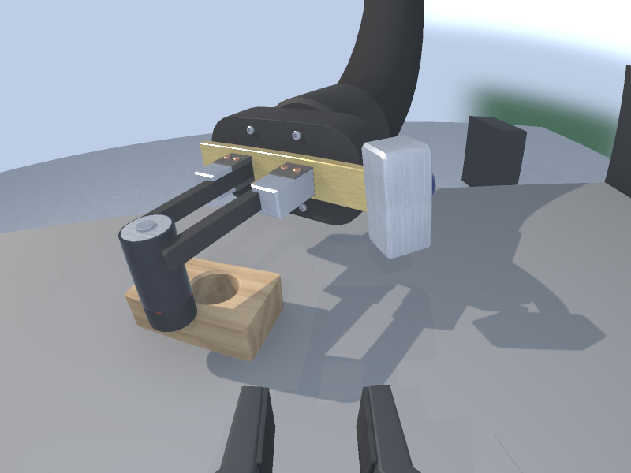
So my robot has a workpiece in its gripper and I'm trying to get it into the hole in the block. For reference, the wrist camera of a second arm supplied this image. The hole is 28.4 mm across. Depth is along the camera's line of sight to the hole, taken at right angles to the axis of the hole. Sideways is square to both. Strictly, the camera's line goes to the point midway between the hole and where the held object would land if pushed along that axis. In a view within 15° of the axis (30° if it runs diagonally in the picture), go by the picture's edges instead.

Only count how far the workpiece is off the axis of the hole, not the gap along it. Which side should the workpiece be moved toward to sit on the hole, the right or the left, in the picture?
right

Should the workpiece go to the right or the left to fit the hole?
It should go to the right.

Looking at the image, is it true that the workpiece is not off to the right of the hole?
Yes

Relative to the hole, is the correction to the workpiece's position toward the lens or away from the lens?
Away from the lens

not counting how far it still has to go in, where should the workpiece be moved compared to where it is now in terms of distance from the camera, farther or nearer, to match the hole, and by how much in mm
farther, 15.9 mm
